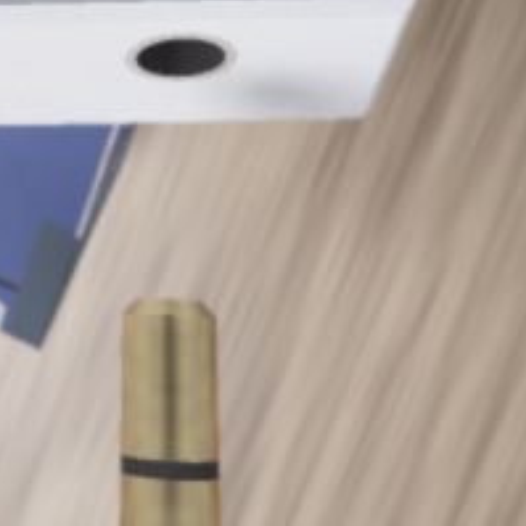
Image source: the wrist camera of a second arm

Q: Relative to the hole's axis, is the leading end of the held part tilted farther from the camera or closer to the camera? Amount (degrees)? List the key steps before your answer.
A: If it were straight, the held part would be seen about 76° from end-on
It's seen about 89° from end-on
Its tail end leans 89 - 76 = 13° farther from the camera, so its leading end points closer to the camera
Answer: Closer, 13 deg
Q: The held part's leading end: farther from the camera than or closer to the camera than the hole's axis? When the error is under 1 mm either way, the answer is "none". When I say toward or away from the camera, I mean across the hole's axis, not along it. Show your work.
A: Leading end at [169, 299], hole at [180, 57]
Gap along the axis ≈ 16.2 mm
Pushed straight in, it lands at [155, 72]
Its miss has a component of 13.7 px farther from the camera
Scale that way ≈ 5.53 px/mm
Offset = 13.7 / 5.53 = 2.5 mm
Answer: Farther
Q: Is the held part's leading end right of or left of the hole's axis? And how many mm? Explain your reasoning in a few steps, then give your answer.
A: Leading end at [169, 299], hole at [180, 57]
Gap along the axis ≈ 16.2 mm
Pushed straight in, it lands at [155, 72]
Its miss has a component of 26.5 px left
Scale that way ≈ 13.09 px/mm
Offset = 26.5 / 13.09 = 2.0 mm
Answer: Left, 2.0 mm
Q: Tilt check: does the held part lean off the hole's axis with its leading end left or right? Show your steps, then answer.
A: Leading end at [169, 299]
10 mm back along its center line: [169, 474]
If it were straight, that would be at [180, 474]
The difference has a component of 10.9 px left
At about 15.86 px/mm, that's 10.9 / 15.86 = 0.7 mm
Its tail end leans asin(0.7 / 10) = 4° that way, so its leading end points right
Answer: Right
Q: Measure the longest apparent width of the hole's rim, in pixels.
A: 91 px
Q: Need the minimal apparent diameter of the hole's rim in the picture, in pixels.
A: 39 px
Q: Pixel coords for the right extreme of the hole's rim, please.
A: [226, 55]
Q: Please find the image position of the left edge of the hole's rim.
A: [135, 59]
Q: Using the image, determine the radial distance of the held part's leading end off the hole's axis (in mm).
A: 3.2 mm
